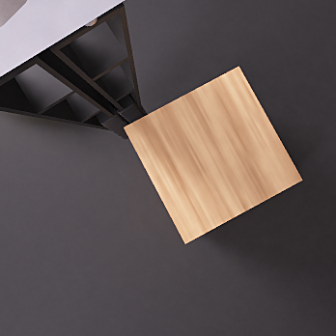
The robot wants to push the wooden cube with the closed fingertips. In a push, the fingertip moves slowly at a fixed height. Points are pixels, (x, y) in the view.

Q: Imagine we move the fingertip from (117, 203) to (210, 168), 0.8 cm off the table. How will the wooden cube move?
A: It slides along with almost no turn.

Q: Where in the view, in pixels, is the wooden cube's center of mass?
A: (215, 162)

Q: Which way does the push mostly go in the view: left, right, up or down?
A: right
